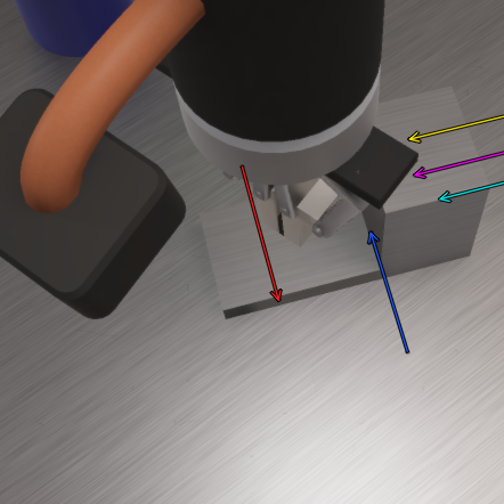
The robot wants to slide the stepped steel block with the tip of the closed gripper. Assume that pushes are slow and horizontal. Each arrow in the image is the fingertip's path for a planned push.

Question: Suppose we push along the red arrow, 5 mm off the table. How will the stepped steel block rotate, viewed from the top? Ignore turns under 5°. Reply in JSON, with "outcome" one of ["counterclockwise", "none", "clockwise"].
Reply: {"outcome": "counterclockwise"}
